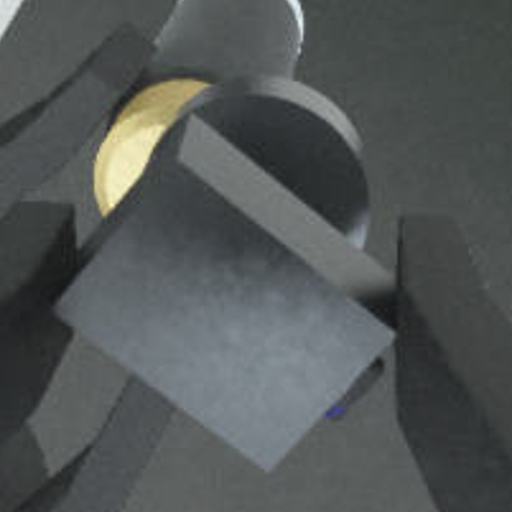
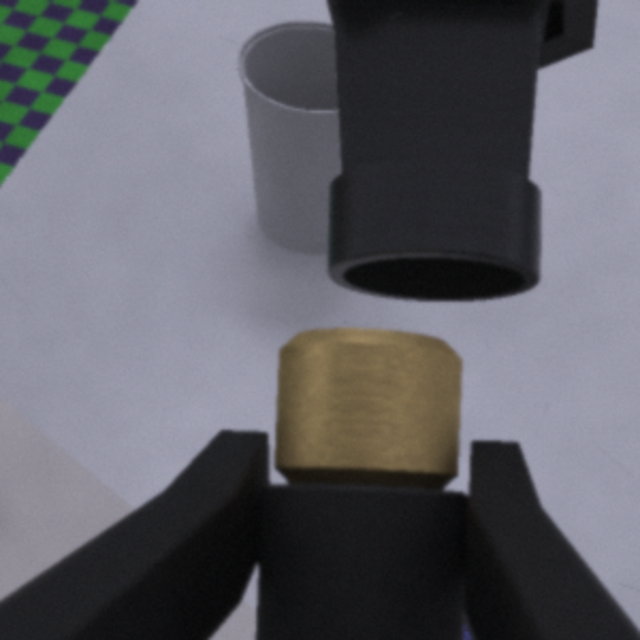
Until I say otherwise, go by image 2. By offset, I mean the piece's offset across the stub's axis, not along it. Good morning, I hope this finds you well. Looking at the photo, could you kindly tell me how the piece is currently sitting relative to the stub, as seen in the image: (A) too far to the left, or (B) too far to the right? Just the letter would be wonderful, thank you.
B
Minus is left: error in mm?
7.7 mm
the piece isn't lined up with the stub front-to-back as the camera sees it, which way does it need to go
forward, toward the camera
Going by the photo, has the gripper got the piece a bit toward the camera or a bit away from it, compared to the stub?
A bit away from the camera, 11.4 mm.
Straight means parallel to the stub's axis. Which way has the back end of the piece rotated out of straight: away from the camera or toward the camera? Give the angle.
Away from the camera, 2°
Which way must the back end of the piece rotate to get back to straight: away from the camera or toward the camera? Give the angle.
Toward the camera, 2°
